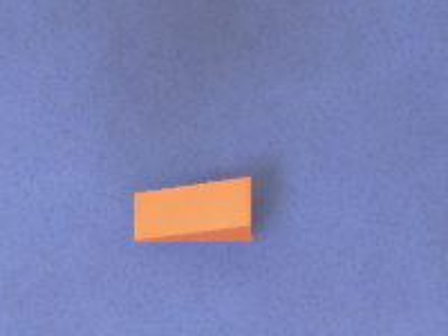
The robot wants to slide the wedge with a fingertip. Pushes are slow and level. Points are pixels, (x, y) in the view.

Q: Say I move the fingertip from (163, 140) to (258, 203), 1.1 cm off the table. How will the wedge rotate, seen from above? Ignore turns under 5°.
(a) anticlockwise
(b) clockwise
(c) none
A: b

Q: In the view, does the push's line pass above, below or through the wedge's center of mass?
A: Above it

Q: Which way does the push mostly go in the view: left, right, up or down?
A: right
